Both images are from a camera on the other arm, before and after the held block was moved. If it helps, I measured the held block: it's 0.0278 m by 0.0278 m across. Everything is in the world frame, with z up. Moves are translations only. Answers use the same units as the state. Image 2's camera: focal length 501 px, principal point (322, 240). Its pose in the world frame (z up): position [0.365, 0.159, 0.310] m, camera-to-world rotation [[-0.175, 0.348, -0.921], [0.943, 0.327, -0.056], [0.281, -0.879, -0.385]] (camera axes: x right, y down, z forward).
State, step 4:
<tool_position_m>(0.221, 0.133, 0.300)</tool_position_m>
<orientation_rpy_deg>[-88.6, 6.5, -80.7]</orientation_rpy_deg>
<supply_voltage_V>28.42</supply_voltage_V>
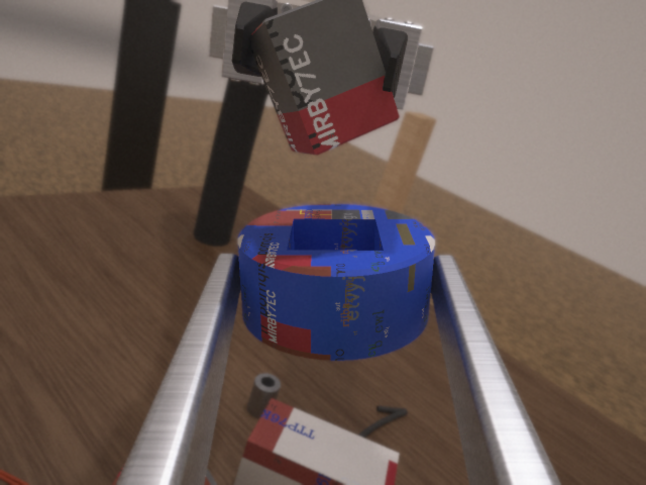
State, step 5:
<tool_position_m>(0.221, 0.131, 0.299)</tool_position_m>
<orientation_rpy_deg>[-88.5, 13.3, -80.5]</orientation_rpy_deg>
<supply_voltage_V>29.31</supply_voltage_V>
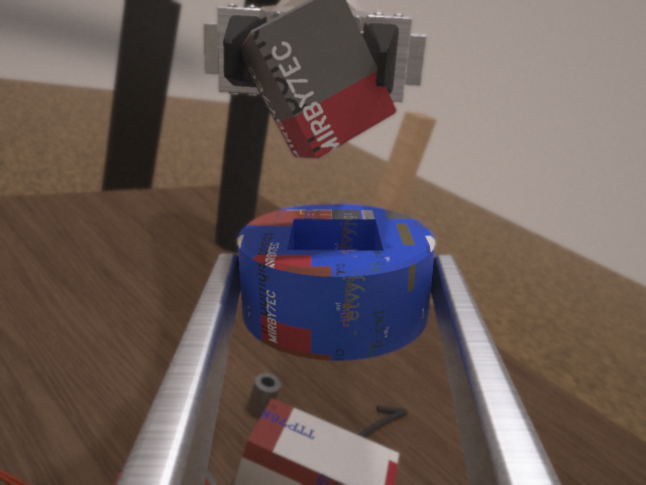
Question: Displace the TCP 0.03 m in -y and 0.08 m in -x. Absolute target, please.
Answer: (0.141, 0.101, 0.299)
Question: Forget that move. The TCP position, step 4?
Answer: (0.221, 0.133, 0.300)
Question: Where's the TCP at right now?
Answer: (0.221, 0.131, 0.299)
